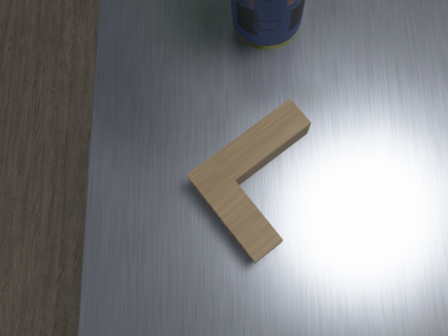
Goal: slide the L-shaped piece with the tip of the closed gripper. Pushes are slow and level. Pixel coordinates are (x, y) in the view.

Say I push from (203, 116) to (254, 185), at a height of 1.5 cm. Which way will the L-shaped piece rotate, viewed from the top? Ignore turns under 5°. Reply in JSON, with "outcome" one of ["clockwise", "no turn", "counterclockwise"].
{"outcome": "no turn"}
